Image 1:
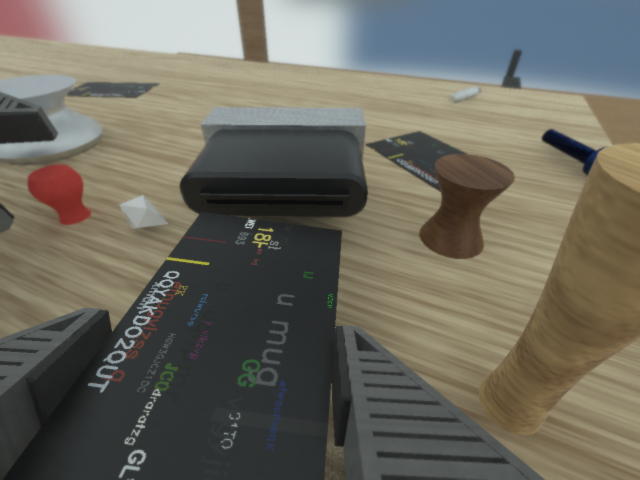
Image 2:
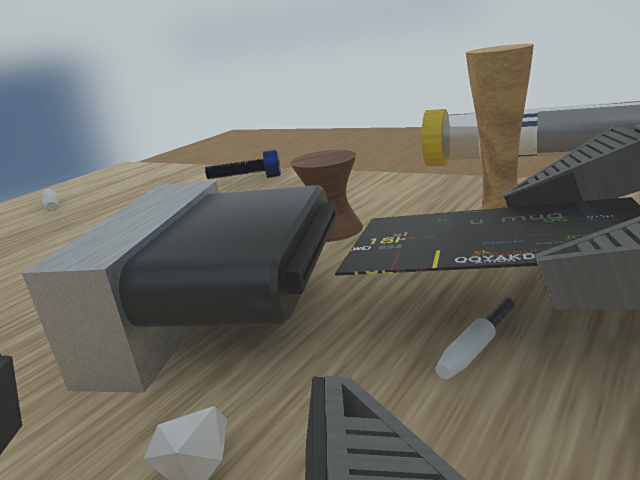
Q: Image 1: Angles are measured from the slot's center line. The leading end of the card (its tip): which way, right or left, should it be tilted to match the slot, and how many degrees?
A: Left, 5.3°
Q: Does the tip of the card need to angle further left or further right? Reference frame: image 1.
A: Further left
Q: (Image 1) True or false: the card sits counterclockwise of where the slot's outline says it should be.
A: False.
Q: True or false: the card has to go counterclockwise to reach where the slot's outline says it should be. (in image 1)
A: True.
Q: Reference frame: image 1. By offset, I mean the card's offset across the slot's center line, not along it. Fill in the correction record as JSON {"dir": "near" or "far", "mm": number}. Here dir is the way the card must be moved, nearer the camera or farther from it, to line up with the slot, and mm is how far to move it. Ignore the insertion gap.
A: {"dir": "near", "mm": 1.4}
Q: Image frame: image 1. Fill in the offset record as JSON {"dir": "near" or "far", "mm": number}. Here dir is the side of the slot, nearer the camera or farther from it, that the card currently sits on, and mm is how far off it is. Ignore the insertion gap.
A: {"dir": "far", "mm": 1.4}
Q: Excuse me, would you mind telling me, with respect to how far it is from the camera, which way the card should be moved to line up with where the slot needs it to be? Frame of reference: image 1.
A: Nearer the camera
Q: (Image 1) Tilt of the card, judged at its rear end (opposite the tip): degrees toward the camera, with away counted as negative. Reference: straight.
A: 1.8°
